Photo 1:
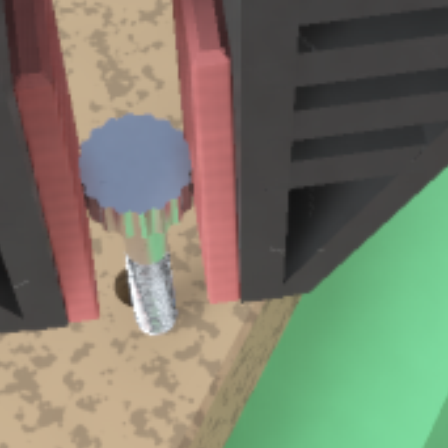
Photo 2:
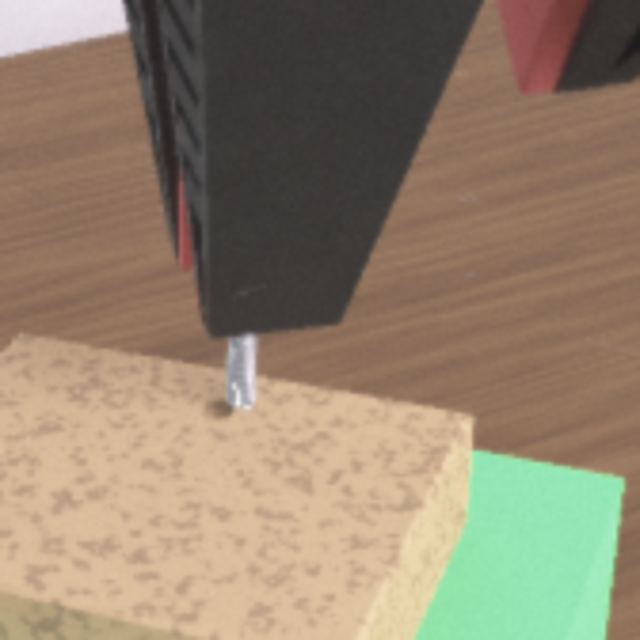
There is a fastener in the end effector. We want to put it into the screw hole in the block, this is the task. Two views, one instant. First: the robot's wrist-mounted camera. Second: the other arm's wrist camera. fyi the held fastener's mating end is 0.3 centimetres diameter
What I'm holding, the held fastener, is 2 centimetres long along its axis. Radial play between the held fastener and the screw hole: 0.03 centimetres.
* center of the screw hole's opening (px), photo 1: (138, 286)
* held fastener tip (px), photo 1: (156, 317)
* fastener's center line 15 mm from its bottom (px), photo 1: (141, 207)
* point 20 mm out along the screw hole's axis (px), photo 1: (132, 126)
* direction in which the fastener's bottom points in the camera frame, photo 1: [0.02, 0.37, 0.93]
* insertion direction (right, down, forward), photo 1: [-0.03, 0.38, 0.93]
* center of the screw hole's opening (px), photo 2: (217, 410)
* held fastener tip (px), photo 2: (240, 401)
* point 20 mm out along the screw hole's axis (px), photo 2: (215, 241)
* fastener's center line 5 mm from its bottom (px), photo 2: (241, 361)
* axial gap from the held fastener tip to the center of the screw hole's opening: 0 mm
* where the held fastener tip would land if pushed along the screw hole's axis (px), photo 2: (240, 402)
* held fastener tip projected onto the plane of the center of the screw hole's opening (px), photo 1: (156, 318)
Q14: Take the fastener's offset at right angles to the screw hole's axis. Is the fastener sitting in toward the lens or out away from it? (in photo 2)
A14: out
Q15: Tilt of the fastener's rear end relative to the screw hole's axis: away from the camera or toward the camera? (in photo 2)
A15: toward
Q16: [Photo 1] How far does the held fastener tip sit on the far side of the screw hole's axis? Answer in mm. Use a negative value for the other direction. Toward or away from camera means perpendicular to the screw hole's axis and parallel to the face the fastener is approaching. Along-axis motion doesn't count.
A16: -3
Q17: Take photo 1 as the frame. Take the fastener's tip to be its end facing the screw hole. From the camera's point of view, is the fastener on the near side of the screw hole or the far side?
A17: The near side.
